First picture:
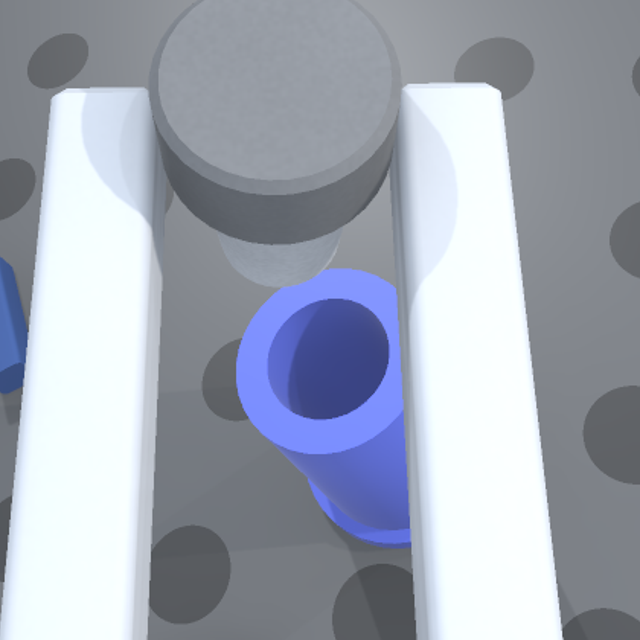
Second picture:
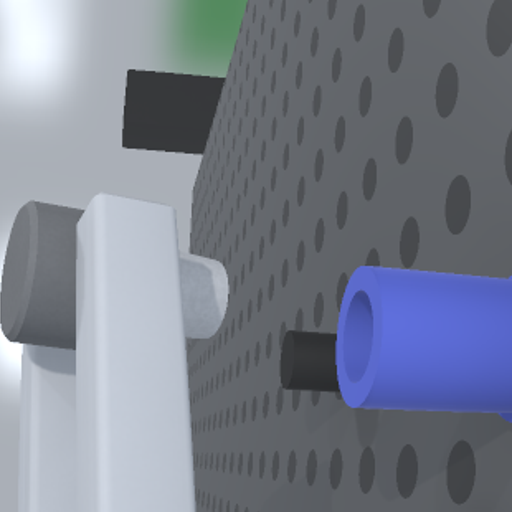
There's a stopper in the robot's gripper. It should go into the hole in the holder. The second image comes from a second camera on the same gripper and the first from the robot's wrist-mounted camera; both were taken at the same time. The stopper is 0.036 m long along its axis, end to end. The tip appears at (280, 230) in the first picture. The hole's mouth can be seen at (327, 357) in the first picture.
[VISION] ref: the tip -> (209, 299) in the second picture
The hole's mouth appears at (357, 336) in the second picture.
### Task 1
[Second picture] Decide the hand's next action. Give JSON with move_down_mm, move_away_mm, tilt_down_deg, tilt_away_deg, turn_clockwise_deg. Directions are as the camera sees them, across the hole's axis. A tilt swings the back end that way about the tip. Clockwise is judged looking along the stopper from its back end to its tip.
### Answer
{"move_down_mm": 4.8, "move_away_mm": 1.4, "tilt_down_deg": 3, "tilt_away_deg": 20, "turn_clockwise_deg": 0}
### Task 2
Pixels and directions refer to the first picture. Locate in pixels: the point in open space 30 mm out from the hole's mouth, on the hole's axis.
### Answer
(250, 259)
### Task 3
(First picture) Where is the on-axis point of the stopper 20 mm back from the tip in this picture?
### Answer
(277, 154)
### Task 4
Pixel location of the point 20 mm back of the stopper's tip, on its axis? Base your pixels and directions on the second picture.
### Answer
(106, 284)
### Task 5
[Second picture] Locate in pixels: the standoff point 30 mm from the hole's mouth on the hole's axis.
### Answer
(202, 325)
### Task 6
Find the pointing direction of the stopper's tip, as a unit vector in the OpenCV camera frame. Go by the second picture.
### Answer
[0.94, 0.15, 0.29]
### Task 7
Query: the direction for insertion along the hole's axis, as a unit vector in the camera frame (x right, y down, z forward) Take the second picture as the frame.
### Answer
[1.00, 0.08, -0.04]
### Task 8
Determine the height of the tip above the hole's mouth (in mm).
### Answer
29.3
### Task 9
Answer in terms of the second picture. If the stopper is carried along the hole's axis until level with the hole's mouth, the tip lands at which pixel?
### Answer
(361, 311)
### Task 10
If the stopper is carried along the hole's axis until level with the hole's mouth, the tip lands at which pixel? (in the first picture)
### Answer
(350, 329)
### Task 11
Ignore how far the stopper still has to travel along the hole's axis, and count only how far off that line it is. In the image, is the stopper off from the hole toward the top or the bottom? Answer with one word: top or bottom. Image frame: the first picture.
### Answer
top
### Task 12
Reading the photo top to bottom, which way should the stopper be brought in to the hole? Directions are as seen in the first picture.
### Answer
Toward the bottom
